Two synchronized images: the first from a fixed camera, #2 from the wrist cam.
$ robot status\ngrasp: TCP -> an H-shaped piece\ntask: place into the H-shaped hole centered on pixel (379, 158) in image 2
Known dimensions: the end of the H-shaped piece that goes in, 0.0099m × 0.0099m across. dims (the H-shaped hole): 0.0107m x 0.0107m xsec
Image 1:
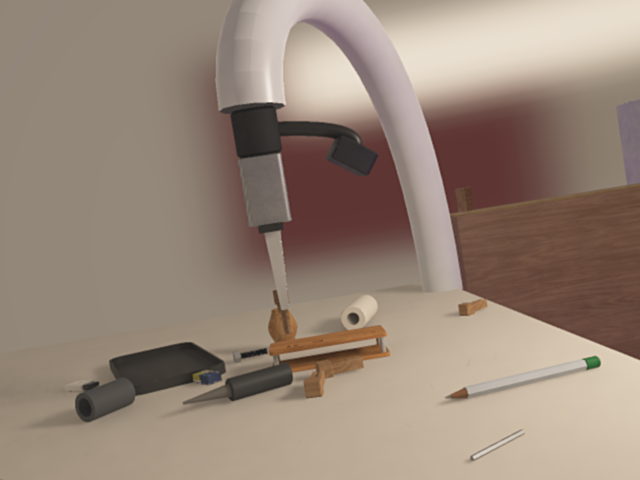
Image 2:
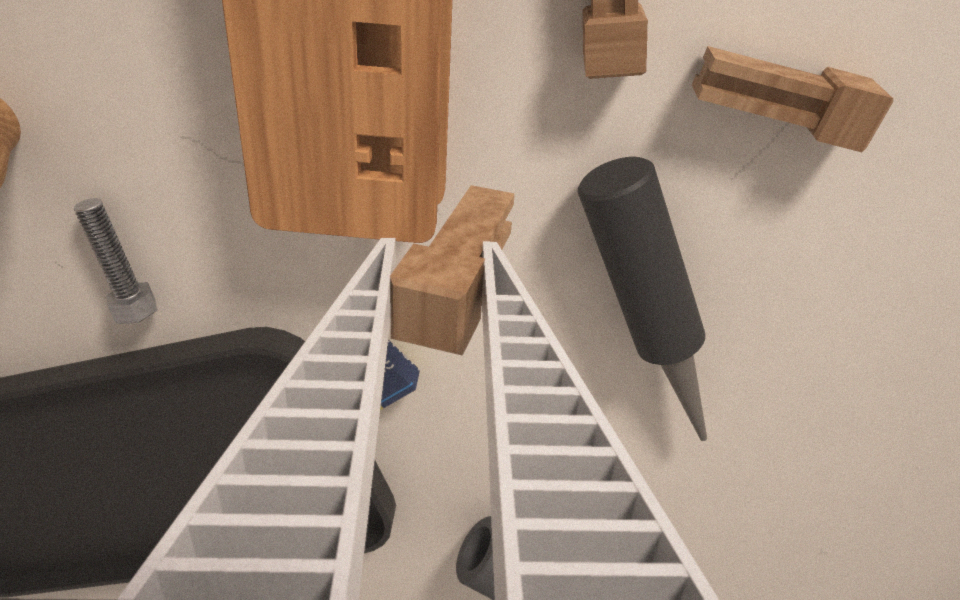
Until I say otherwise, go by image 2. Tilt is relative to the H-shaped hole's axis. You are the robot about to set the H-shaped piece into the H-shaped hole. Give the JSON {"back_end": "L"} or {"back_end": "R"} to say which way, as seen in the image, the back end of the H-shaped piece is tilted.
{"back_end": "L"}

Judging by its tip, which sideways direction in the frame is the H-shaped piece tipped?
Right

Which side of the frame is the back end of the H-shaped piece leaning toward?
Left

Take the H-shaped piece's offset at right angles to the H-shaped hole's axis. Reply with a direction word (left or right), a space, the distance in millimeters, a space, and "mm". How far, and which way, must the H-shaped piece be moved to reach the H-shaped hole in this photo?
left 27.8 mm
